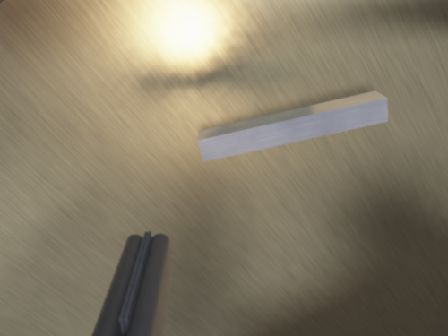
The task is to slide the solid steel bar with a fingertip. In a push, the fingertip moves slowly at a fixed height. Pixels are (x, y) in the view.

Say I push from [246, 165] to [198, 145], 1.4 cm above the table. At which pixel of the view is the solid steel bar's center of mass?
[289, 126]

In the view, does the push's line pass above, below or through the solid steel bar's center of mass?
Below it

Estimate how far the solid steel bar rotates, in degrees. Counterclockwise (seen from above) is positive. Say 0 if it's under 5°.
-12
